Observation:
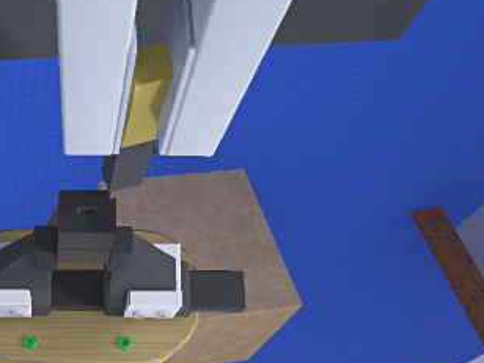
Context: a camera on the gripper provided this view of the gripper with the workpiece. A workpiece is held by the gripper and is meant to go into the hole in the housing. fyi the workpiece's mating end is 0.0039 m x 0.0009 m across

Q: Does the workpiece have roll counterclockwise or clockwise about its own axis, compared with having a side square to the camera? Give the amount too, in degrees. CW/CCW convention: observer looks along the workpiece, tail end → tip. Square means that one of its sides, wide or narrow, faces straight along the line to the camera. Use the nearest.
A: 30 degrees counterclockwise

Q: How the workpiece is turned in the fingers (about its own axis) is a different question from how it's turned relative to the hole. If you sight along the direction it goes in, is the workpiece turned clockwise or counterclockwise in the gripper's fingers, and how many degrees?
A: Counterclockwise, 16 degrees

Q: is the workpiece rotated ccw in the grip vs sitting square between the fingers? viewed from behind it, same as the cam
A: yes

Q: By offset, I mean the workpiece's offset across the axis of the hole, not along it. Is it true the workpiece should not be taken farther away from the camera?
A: Yes

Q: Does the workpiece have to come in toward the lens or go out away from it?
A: in

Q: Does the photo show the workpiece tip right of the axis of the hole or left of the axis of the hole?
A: right

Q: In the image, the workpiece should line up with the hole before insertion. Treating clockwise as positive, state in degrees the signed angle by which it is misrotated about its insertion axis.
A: -16°

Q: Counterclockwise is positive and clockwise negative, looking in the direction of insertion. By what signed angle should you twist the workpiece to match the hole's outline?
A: -16°
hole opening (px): (87,211)
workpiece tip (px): (116,195)
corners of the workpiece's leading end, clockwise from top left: (108,196), (123,192), (124,195), (109,199)
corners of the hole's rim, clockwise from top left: (78,208), (96,208), (96,214), (78,213)
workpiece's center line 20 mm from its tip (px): (127,154)
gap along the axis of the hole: 2.3 mm
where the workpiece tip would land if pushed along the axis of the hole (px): (115,199)
